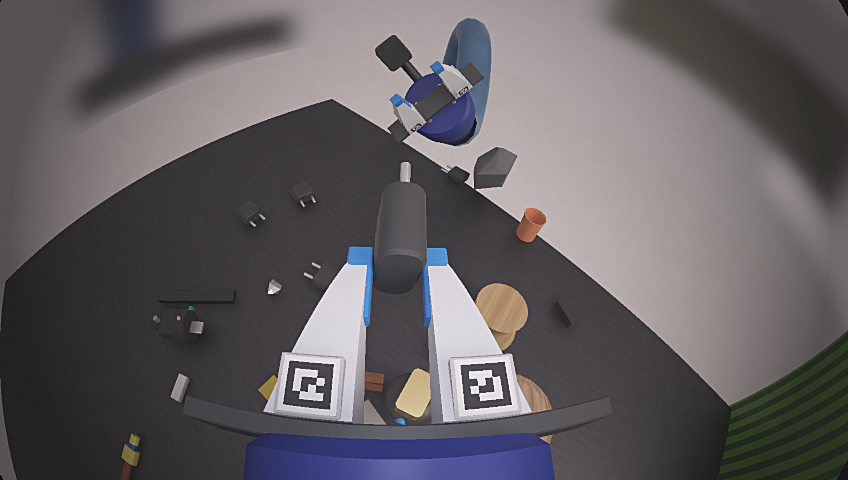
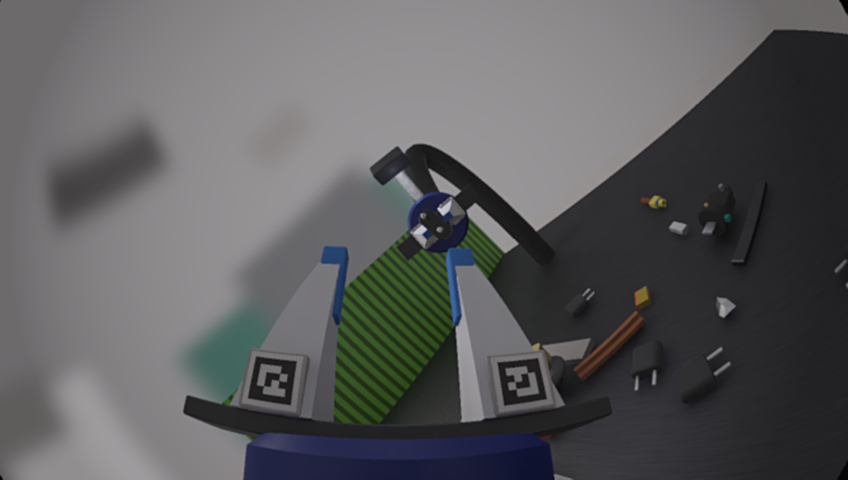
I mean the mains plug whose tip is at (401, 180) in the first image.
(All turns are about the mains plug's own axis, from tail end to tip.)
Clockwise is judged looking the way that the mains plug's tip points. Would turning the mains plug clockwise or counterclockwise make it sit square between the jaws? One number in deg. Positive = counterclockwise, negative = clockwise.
+9
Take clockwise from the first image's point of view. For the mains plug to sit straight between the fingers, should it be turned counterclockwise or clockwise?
Counterclockwise
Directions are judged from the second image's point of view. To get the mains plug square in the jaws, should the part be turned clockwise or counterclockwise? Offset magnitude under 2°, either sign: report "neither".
Clockwise
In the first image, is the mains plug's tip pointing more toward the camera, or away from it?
Away
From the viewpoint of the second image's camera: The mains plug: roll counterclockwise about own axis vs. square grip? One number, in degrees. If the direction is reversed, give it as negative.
+9
